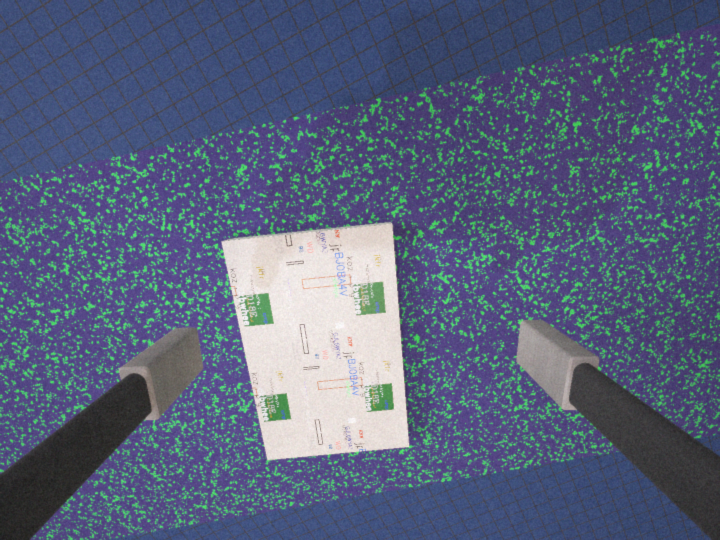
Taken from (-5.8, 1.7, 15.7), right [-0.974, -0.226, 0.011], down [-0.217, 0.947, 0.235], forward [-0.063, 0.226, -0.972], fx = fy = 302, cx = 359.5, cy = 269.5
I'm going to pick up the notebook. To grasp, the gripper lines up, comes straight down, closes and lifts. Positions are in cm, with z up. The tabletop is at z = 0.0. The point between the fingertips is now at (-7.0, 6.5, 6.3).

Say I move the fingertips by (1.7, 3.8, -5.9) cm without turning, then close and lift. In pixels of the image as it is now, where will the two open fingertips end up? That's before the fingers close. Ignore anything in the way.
(217, 350) and (410, 346)

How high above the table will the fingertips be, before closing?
0.3 cm

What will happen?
It's held firmly, and lifts cleanly.

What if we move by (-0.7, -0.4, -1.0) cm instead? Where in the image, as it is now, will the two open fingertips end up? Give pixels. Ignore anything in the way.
(235, 330) and (526, 323)

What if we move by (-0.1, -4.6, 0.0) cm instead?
(221, 214) and (573, 207)
